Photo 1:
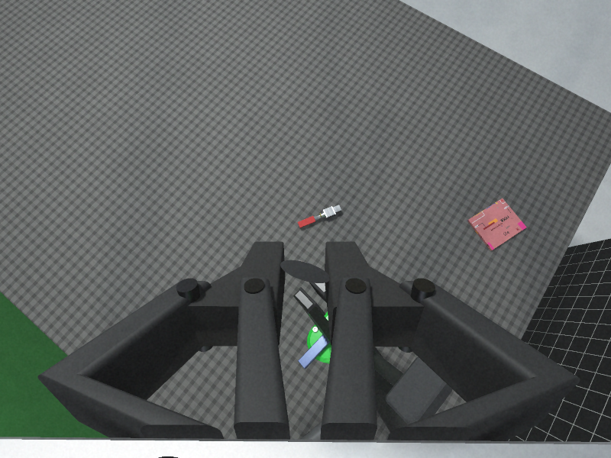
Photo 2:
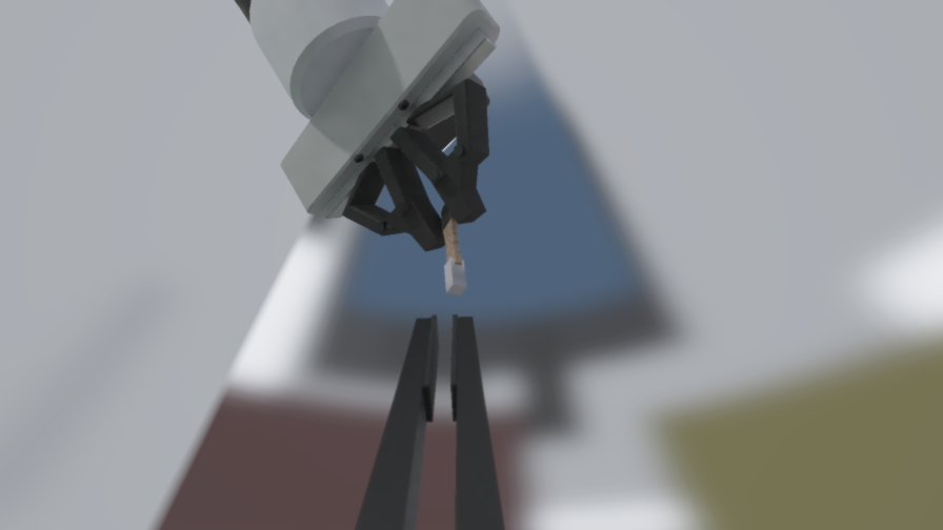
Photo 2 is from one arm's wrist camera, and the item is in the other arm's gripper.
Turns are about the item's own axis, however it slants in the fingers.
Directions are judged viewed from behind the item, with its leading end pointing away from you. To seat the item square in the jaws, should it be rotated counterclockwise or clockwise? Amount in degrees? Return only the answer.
17° counterclockwise
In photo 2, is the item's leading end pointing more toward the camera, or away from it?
Toward
